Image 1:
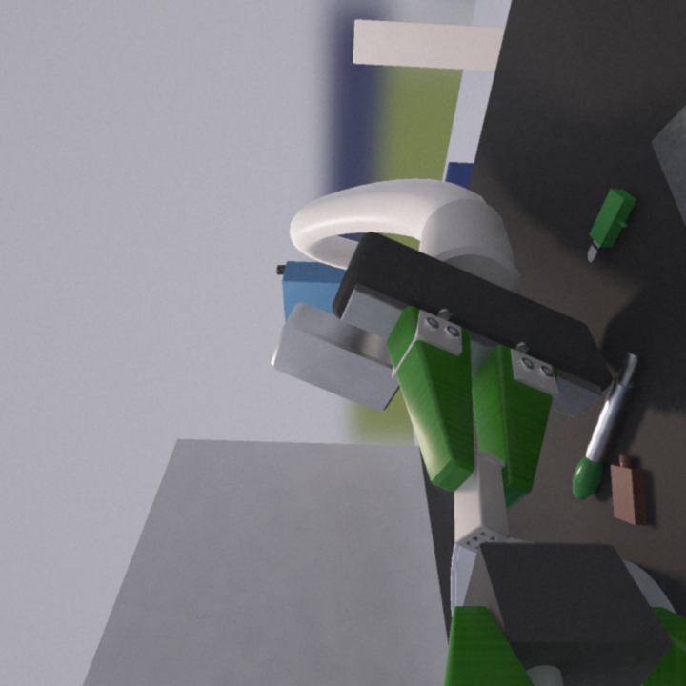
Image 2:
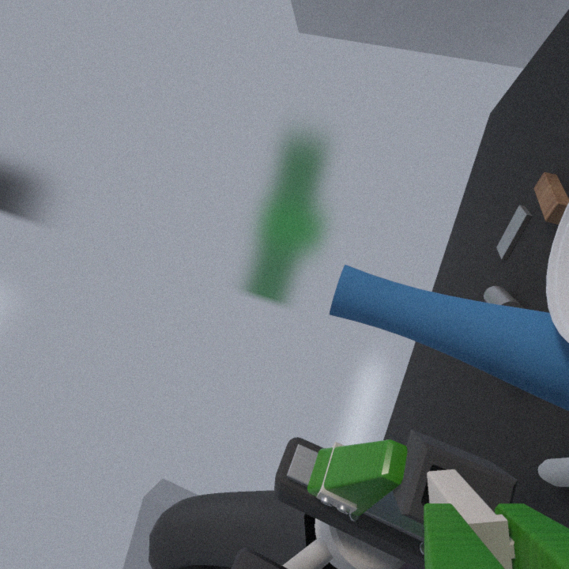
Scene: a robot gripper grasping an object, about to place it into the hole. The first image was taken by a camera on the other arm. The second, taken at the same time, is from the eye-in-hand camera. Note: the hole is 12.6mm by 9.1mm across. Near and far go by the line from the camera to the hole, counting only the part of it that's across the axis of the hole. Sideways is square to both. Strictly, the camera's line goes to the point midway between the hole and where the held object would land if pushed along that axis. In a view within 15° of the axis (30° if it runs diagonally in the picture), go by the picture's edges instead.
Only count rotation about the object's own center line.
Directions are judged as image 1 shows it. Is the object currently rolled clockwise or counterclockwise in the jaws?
Clockwise

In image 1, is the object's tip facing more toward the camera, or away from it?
Toward
